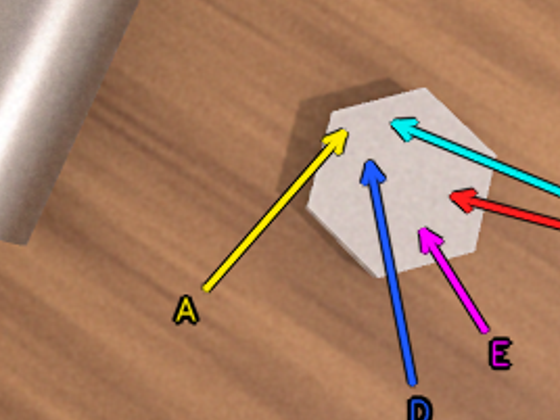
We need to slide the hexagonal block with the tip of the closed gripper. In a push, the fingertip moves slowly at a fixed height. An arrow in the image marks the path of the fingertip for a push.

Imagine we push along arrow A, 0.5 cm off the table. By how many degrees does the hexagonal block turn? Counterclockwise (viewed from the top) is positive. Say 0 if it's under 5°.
-44
